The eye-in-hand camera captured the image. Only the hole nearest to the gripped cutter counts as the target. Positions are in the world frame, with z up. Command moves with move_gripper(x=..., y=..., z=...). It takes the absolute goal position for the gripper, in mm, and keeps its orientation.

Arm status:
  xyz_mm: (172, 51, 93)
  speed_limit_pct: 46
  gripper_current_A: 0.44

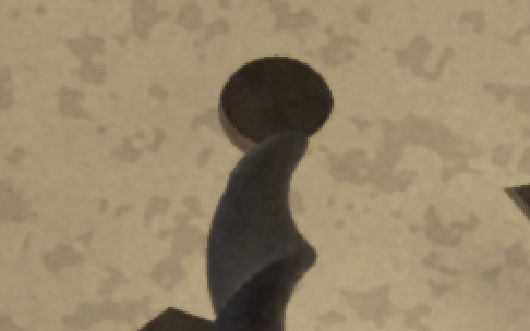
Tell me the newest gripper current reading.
0.44 A
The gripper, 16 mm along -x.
move_gripper(x=156, y=51, z=93)
